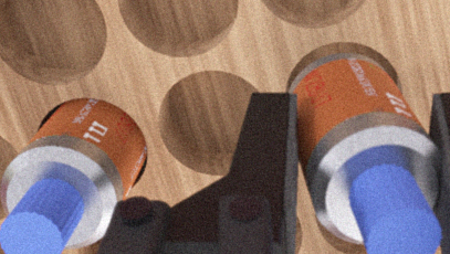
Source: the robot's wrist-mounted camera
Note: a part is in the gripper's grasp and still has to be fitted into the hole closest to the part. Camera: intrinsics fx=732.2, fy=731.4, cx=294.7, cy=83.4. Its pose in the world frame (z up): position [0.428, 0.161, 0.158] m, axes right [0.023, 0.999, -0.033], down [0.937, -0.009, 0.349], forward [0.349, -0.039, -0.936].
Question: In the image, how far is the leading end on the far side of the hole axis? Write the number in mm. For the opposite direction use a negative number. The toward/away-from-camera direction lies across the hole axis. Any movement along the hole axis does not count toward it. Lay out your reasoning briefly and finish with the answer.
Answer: Leading end at (338, 100), hole at (343, 97)
Gap along the axis ≈ 5.8 mm
Pushed straight in, it lands at (338, 90)
Its miss has a component of 8.0 px towards the camera
Scale that way ≈ 4.5 px/mm
Offset = 8.0 / 4.5 = 1.8 mm
=> -1.8
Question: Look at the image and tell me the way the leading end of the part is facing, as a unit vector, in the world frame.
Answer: [-0.07, -0.18, -0.98]
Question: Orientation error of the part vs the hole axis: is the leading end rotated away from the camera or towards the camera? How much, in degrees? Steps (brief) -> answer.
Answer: If it were straight, the part would be seen about 22° from end-on
It's seen about 28° from end-on
Its rear end leans 28 - 22 = 6° away from the camera, so its leading end points towards the camera
=> towards, 6 deg
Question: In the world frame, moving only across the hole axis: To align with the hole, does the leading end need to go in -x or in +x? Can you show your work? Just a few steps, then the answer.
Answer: Move right ≈ 1.0 mm, along [-0.06, 1.00, 0.00]
Move away from the camera ≈ 1.8 mm, along [1.00, 0.06, 0.00]
x: 1.0 × -0.06 + 1.8 × 1.0 = 1.7 mm
=> +x
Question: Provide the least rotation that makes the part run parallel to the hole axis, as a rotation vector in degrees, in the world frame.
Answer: [10, -4, 0]
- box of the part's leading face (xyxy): [294, 58, 382, 140]
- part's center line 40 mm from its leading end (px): (392, 214)
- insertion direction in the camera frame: [0.03, -0.35, 0.94]
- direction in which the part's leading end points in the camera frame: [-0.15, -0.41, 0.90]
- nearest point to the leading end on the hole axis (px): (344, 108)
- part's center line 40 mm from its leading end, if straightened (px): (344, 200)
